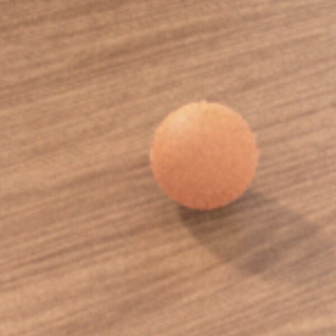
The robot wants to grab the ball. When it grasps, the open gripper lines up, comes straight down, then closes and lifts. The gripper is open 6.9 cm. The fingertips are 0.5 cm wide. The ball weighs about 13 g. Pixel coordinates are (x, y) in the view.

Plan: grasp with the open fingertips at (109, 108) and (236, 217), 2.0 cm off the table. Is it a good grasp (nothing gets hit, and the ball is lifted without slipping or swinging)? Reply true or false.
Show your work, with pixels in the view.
Way in: clear.
The fingers overlap it by 1.1 cm from their tips.
They meet a corner or a slope.
That's too steep for friction to hold.
Answer: false
